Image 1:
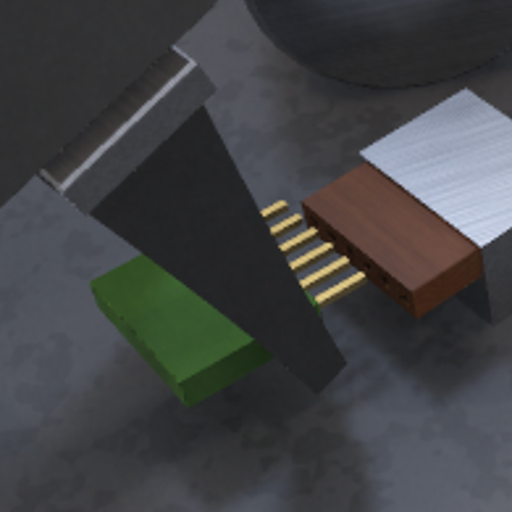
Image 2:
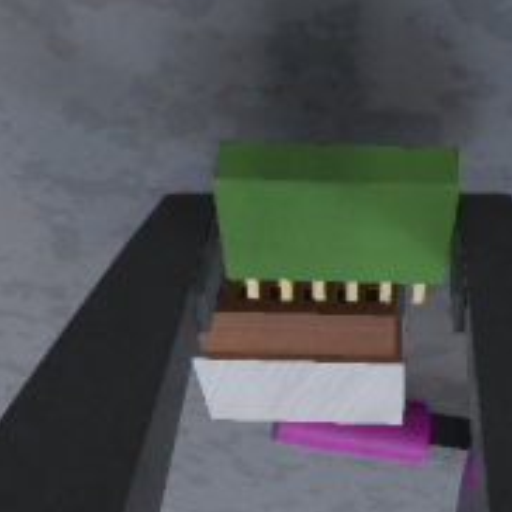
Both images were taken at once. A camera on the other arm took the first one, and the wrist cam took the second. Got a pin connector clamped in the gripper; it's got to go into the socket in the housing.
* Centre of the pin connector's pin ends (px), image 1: [323, 240]
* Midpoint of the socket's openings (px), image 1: [357, 258]
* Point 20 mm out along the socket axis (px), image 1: [262, 319]
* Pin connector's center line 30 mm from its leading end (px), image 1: [173, 323]
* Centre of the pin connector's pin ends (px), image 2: [335, 295]
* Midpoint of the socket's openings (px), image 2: [294, 292]
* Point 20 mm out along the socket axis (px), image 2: [283, 225]
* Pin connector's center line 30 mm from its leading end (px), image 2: [337, 191]
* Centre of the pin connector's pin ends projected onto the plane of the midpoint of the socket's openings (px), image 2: [336, 302]
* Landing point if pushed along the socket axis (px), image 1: [333, 234]

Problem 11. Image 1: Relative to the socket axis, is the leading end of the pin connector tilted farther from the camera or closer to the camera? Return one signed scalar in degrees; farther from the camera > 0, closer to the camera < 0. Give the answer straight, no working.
-1

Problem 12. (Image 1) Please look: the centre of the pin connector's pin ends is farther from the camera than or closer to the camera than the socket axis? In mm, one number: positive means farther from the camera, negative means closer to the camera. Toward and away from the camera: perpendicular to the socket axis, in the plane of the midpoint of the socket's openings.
4

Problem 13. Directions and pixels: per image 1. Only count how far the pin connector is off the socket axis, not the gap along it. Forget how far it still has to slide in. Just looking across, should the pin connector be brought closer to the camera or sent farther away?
closer

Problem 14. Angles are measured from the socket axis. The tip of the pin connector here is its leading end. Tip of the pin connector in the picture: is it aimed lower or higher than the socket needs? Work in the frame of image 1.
lower

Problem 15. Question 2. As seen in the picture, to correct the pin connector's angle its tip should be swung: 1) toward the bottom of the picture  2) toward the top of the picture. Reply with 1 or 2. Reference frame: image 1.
2

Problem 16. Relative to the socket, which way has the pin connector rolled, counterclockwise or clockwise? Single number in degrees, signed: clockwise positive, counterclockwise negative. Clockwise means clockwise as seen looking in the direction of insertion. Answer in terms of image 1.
-2

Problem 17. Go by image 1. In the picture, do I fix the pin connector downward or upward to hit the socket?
Fix it downward in the picture.

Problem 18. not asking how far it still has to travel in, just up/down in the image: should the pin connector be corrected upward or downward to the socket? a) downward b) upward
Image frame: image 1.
a

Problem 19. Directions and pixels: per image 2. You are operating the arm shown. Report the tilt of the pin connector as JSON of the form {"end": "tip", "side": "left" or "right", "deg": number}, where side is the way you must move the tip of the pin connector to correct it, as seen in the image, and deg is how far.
{"end": "tip", "side": "right", "deg": 3}

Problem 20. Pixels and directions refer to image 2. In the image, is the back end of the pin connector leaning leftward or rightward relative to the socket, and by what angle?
Rightward, 3°
